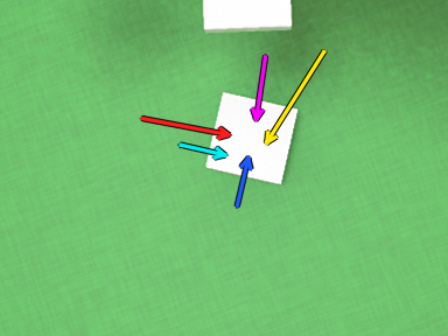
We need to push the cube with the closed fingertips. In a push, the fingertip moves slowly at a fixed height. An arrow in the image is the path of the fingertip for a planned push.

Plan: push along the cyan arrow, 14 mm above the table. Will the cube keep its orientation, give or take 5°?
No
